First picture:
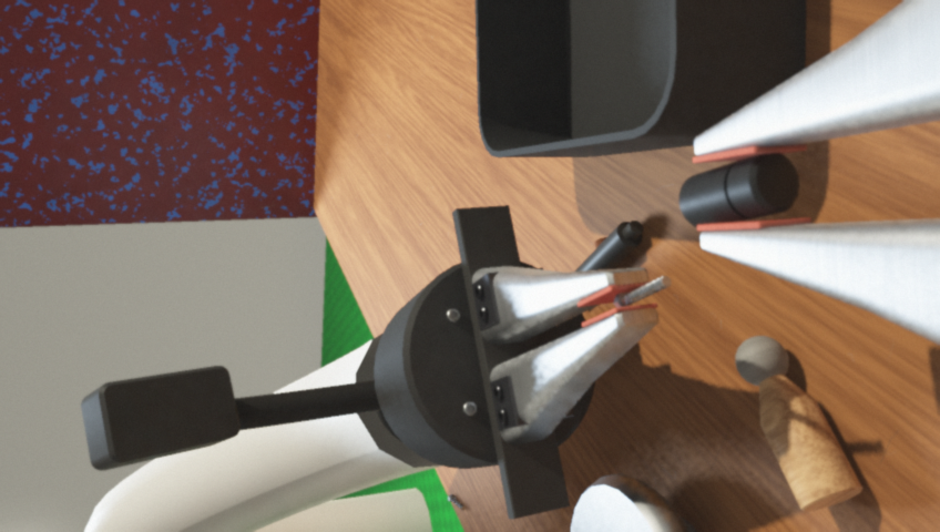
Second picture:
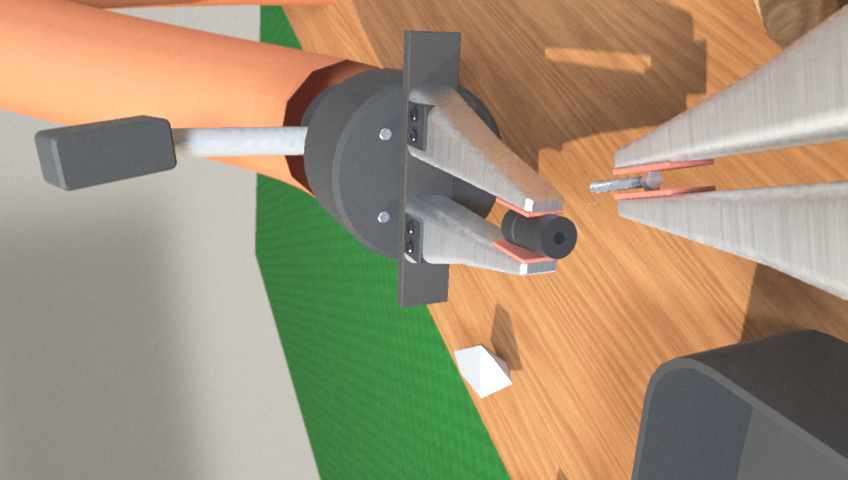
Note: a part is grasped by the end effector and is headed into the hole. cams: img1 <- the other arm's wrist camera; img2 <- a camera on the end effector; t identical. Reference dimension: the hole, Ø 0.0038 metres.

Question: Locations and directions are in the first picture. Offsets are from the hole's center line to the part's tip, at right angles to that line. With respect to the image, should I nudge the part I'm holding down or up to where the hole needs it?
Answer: up

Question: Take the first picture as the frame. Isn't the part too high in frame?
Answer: No

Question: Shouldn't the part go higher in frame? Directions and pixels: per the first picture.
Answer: Yes

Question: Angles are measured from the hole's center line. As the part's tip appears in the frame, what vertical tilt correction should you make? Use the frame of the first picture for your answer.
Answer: Tip tilted down

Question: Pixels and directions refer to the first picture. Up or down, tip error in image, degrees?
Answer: Up 11°

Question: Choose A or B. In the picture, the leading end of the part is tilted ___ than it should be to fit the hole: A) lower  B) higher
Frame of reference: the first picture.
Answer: B
